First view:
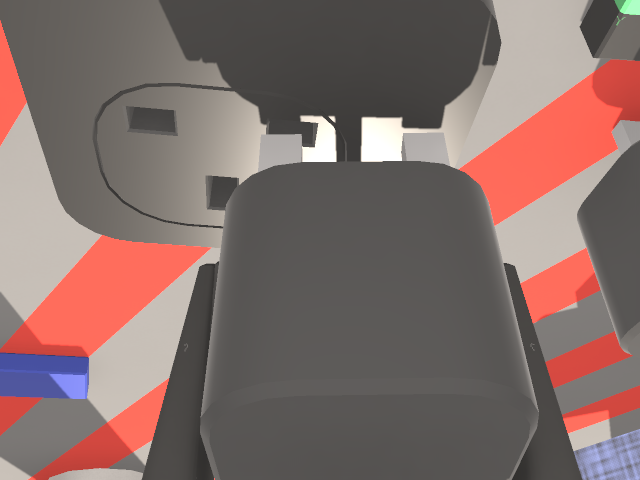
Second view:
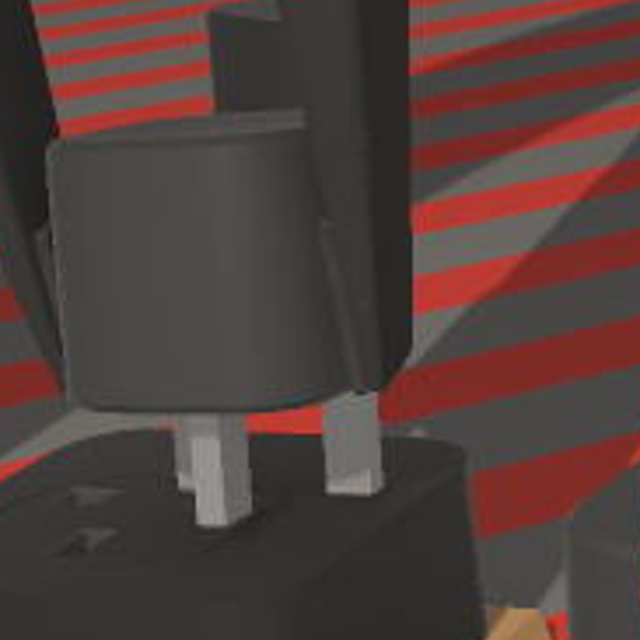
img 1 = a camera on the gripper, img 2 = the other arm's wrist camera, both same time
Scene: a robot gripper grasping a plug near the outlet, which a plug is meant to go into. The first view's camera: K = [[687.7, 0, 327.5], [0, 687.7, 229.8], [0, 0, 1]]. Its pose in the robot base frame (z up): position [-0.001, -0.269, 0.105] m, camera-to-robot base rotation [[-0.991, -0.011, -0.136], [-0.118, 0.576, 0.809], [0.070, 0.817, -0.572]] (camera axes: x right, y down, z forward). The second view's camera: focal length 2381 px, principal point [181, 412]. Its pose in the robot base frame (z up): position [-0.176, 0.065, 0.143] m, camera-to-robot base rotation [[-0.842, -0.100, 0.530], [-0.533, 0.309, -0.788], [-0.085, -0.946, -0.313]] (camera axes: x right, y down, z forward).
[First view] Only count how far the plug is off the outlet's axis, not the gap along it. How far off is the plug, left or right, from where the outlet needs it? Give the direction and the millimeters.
21.7 mm right

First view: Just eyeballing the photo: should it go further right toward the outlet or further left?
It should go further left.

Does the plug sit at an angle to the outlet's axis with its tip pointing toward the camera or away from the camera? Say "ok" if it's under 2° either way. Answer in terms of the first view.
away

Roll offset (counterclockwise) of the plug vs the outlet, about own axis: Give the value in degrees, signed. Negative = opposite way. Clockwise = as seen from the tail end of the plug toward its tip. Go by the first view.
7

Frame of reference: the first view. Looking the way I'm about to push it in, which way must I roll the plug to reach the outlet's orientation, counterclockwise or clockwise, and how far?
Clockwise, 7°.

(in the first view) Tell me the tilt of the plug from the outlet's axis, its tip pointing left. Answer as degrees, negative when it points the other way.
1
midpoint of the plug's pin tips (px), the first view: [350, 184]
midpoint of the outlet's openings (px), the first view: [222, 166]
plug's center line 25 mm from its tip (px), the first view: [356, 306]
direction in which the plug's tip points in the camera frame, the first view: [-0.01, -0.74, 0.67]
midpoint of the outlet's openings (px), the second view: [111, 523]
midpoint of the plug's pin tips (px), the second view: [249, 507]
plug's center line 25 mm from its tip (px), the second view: [235, 318]
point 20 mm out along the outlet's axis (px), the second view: [88, 382]
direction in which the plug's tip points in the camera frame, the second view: [0.08, 0.98, 0.18]
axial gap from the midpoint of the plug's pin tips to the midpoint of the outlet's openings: 0.29 cm
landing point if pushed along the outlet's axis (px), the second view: [253, 528]
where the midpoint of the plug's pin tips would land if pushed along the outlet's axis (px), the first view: [350, 171]
